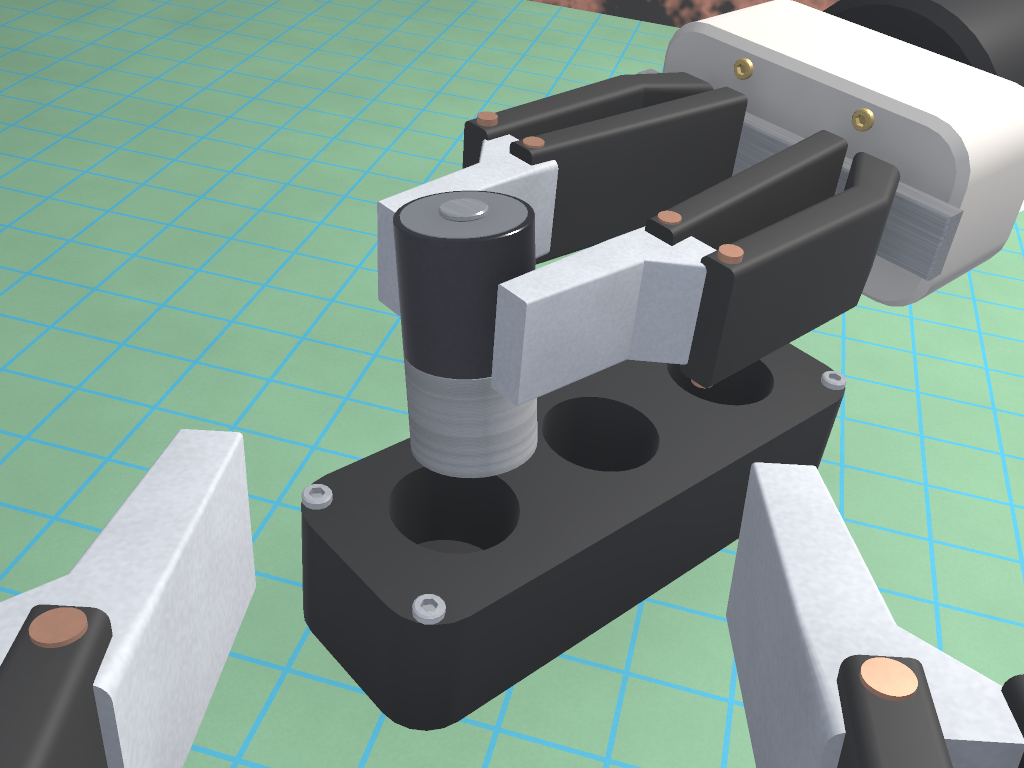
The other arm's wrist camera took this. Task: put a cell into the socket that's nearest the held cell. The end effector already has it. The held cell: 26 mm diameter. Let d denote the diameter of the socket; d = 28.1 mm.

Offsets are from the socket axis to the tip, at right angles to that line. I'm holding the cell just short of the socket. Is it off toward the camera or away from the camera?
It's off away from the camera.

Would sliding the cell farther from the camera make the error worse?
Yes

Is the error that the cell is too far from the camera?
Yes

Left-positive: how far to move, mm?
3 mm

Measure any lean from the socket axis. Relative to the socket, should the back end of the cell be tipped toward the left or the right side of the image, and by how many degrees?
Toward the right side, 7.1 degrees

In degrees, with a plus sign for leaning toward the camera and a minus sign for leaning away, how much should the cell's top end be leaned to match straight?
+6.3°

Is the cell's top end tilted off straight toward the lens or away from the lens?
Away from the lens, 6.3 degrees.
